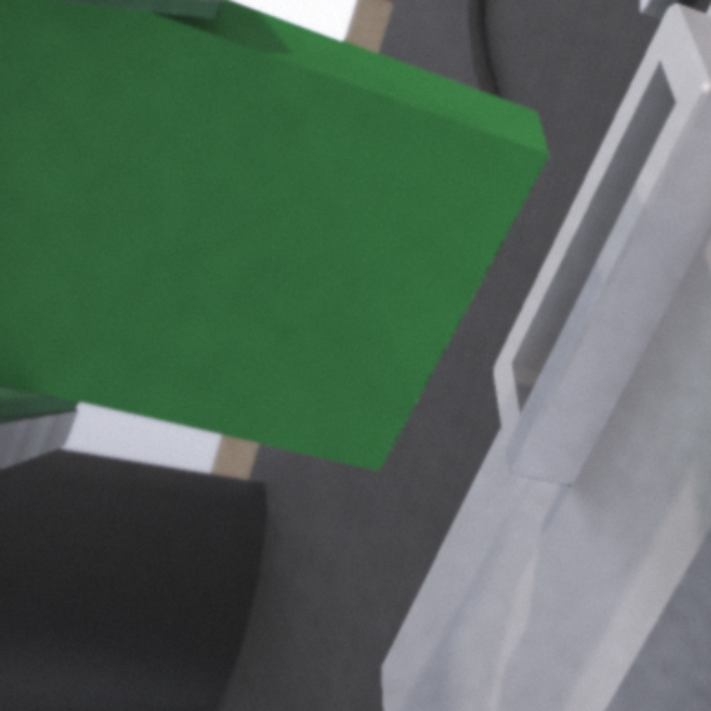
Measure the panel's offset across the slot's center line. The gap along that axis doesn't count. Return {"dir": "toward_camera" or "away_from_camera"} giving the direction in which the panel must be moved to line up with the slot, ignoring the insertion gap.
{"dir": "away_from_camera"}
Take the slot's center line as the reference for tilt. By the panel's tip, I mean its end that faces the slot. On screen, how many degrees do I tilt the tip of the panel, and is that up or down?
2.8°, up
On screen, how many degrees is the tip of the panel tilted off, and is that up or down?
2.8°, down
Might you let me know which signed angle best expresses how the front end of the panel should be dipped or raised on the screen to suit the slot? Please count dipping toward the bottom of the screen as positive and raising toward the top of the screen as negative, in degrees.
-2.8°
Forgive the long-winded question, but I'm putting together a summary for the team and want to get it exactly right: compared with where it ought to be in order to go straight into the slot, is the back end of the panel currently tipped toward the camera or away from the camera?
Toward
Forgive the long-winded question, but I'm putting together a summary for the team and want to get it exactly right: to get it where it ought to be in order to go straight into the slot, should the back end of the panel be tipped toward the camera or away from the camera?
Away
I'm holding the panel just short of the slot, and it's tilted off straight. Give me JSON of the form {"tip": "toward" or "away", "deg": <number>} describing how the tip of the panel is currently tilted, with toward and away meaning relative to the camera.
{"tip": "away", "deg": 1.8}
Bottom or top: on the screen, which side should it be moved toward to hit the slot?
top
